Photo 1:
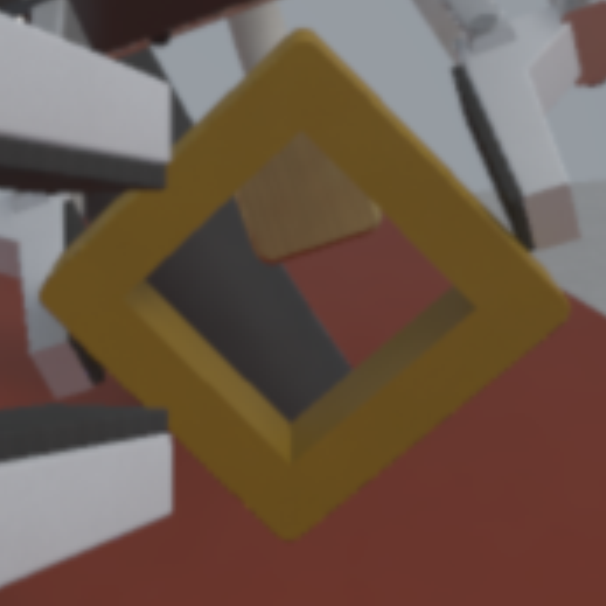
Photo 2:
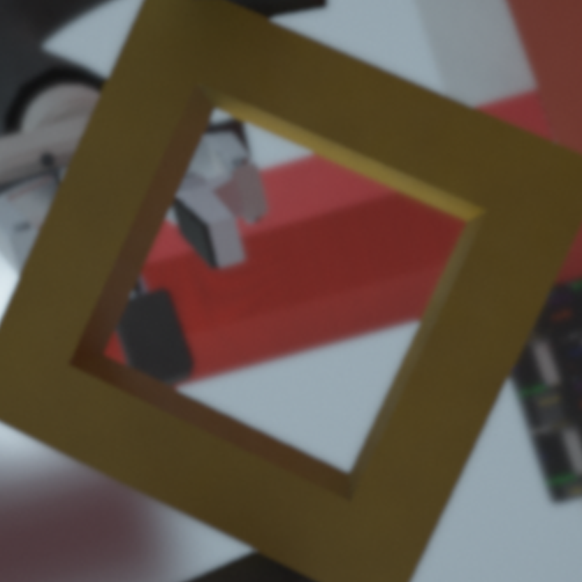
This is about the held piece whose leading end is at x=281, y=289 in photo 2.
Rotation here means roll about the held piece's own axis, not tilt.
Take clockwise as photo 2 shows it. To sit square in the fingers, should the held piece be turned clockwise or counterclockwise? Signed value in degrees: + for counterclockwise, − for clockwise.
25.0
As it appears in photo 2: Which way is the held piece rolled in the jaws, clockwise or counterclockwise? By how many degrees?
25.0° clockwise
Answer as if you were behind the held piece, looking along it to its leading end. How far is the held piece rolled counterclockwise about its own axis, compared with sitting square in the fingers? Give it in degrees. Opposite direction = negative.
-25.0
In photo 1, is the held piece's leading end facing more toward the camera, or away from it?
Toward
